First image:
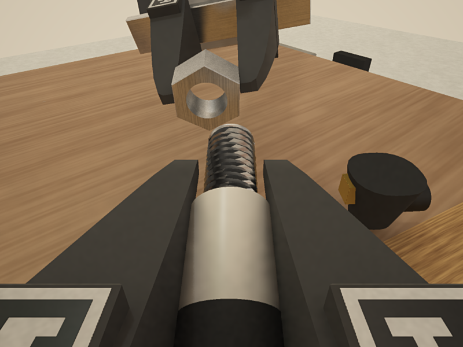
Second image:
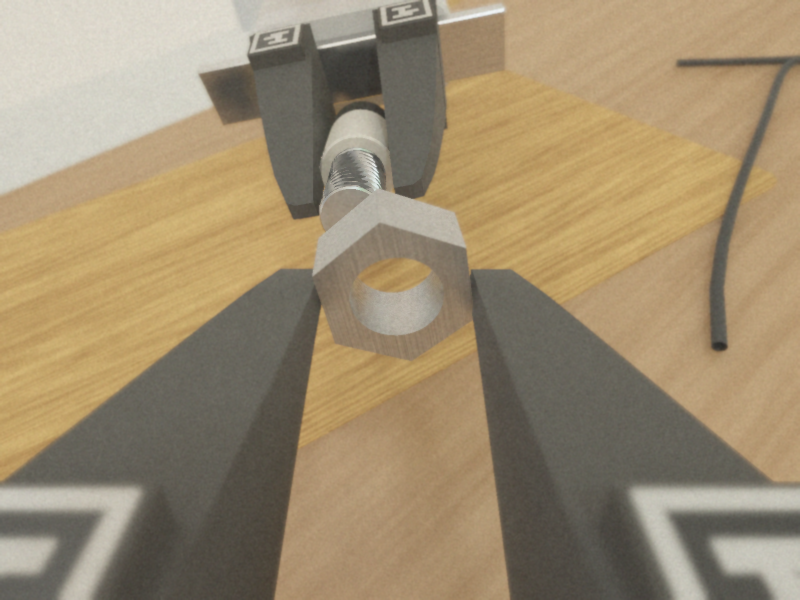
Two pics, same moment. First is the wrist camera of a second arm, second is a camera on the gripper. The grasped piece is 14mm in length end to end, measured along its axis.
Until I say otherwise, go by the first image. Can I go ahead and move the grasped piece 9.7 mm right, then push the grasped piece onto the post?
Yes. It's already straight, so go ahead.
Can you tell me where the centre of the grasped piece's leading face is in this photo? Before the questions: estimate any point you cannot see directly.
(206, 101)
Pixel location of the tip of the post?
(231, 140)
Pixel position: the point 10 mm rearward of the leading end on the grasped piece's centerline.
(207, 88)
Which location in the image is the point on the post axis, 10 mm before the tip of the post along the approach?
(231, 122)
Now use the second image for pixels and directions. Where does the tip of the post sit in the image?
(352, 218)
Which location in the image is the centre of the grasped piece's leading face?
(393, 258)
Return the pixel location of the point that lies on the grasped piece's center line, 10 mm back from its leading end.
(395, 287)
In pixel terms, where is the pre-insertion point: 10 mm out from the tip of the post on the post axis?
(349, 238)
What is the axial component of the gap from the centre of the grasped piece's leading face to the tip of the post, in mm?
22.8 mm
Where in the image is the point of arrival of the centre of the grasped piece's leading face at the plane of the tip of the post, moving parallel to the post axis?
(392, 209)
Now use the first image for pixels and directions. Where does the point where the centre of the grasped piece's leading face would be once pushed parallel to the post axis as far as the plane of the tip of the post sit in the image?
(202, 139)
